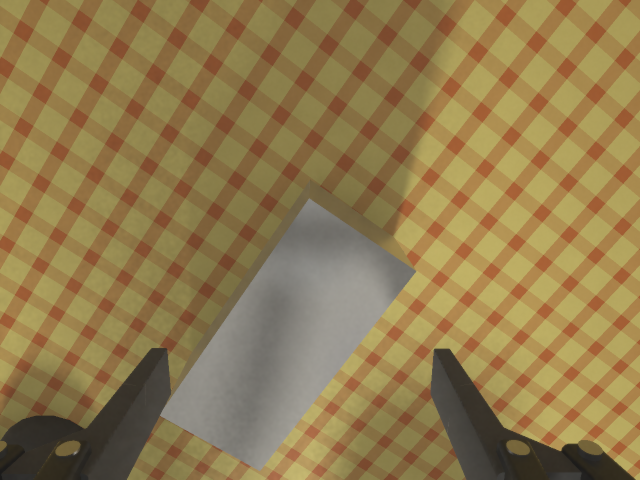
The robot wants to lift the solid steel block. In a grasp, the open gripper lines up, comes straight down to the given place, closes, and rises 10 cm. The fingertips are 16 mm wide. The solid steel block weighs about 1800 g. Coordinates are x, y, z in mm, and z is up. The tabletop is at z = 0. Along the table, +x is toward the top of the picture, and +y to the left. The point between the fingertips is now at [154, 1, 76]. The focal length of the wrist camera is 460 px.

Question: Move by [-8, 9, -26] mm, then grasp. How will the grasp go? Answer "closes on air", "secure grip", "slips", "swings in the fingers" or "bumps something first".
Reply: closes on air

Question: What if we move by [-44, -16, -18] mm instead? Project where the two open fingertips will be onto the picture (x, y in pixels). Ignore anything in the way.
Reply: [237, 450] and [455, 449]

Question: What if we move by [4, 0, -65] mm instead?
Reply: [212, 284] and [396, 285]

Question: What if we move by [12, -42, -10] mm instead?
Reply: [306, 320] and [555, 321]
